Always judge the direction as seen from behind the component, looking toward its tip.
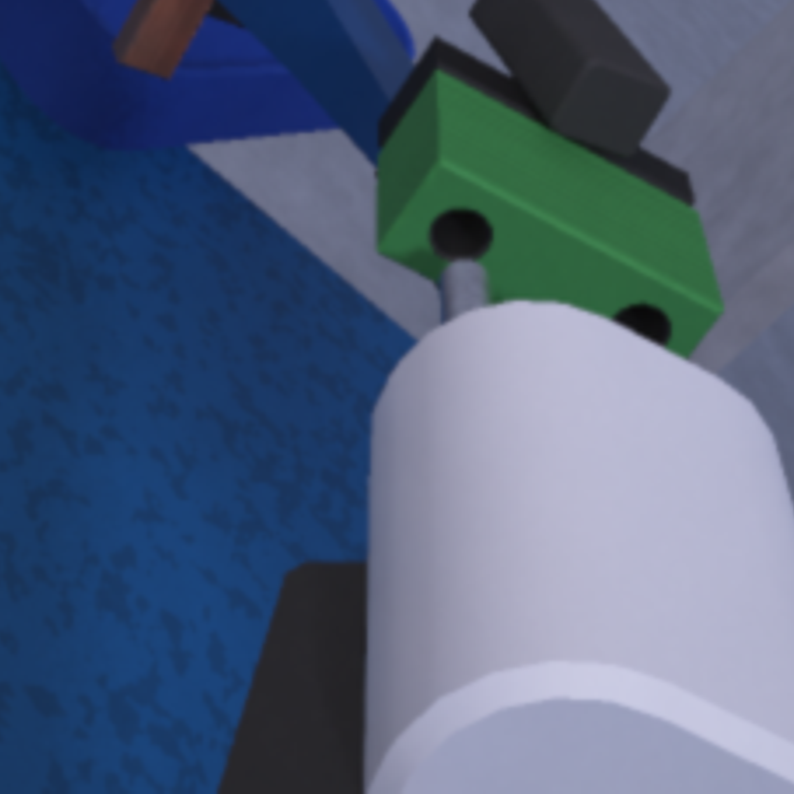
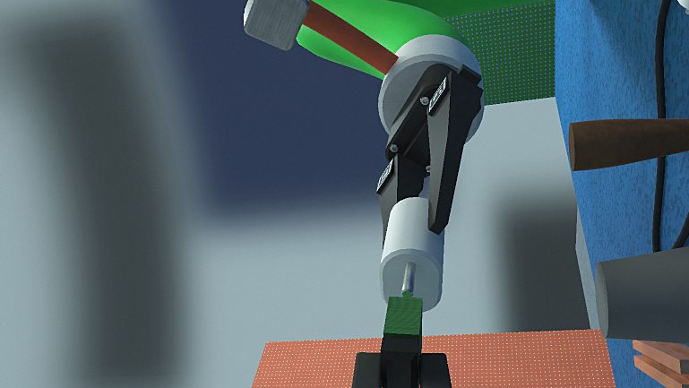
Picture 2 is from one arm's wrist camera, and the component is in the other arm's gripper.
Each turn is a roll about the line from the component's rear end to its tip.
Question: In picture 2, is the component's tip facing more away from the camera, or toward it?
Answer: Toward
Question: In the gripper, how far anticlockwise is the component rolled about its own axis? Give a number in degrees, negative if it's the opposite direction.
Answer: -31
